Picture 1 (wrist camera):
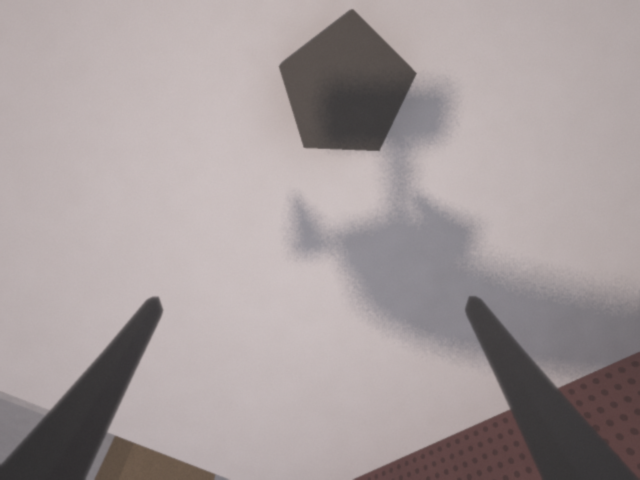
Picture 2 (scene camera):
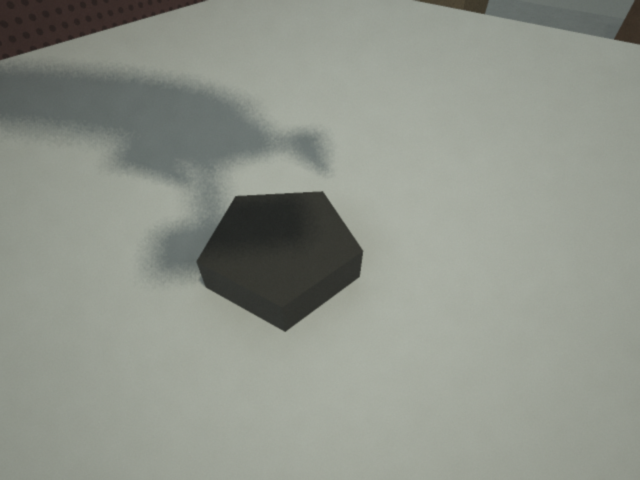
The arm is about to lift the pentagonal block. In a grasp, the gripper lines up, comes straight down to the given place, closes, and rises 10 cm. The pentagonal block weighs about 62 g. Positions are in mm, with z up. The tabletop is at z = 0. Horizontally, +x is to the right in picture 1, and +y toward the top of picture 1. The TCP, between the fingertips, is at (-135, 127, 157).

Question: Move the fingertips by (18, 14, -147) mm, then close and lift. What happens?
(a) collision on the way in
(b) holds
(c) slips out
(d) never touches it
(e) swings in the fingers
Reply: b

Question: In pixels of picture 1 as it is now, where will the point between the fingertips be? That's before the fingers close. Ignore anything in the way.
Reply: (345, 110)

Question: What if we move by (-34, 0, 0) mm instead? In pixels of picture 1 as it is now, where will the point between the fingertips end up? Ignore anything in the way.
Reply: (183, 304)

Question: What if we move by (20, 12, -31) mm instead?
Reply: (379, 206)

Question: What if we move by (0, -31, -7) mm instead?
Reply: (316, 358)

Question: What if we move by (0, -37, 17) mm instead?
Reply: (316, 444)
